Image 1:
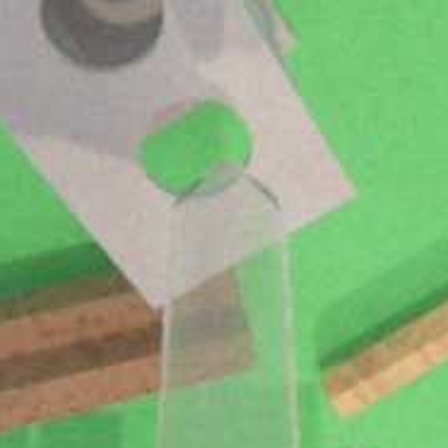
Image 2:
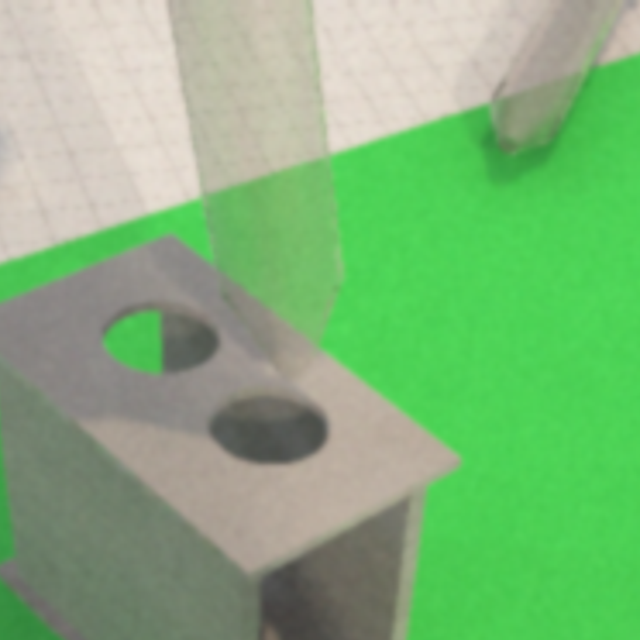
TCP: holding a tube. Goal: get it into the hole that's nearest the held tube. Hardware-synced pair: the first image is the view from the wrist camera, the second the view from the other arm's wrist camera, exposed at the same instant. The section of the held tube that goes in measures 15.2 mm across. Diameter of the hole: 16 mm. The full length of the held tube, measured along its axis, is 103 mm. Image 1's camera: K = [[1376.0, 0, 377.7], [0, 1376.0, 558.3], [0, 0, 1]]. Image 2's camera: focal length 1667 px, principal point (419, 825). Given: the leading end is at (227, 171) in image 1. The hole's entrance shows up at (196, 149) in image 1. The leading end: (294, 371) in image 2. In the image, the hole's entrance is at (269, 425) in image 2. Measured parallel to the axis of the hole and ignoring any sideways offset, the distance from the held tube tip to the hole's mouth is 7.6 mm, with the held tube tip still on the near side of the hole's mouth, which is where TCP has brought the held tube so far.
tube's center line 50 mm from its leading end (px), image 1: (228, 403)
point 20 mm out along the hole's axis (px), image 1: (218, 229)
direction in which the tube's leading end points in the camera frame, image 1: [-0.08, -0.72, 0.69]
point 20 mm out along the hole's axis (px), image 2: (274, 294)
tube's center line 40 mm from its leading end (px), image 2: (249, 71)
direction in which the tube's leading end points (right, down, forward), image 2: [0.06, 0.60, 0.80]
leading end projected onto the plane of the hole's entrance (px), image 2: (291, 418)
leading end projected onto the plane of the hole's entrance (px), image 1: (218, 141)
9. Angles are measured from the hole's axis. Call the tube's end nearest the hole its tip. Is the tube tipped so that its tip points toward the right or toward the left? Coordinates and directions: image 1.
Its tip points toward the right.
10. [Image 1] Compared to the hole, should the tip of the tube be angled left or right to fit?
Left.
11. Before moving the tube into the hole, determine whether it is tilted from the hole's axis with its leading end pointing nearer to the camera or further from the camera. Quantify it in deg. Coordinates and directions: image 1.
further, 3.6°
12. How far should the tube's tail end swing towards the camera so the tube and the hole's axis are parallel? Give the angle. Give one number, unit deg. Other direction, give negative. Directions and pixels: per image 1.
-3.6
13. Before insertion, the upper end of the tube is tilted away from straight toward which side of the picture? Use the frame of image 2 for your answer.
Left
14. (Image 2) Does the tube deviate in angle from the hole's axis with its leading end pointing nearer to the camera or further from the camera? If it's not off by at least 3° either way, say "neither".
neither
